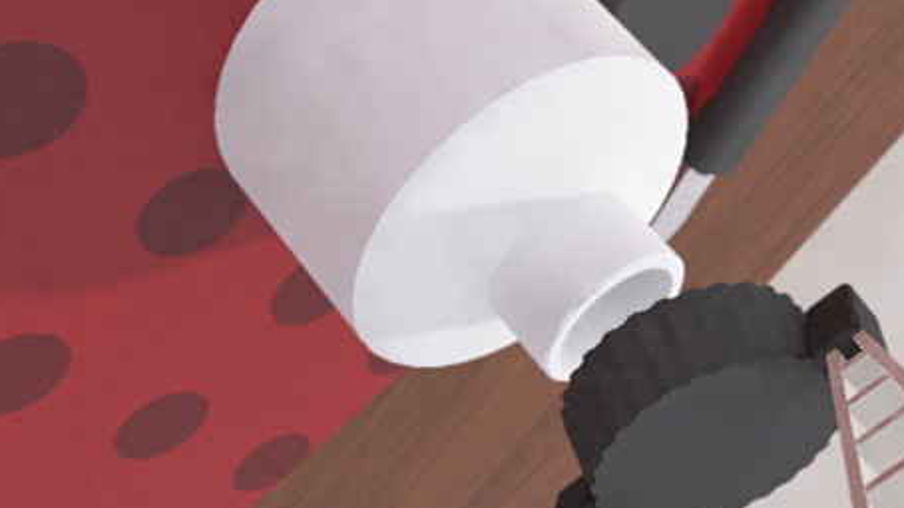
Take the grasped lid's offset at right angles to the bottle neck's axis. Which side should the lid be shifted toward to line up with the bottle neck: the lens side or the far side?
the far side
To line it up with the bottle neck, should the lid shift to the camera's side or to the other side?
the other side
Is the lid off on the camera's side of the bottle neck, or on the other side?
the camera's side
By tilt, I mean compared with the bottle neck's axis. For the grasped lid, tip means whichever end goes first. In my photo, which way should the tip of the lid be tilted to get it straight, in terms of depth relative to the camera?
Toward the camera
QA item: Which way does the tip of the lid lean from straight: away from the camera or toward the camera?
The tip leans 16° away from the camera.
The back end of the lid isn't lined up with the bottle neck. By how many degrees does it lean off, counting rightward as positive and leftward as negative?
-13°
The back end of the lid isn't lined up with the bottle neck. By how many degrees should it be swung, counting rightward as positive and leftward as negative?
+13°
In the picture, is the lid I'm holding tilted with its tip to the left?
No
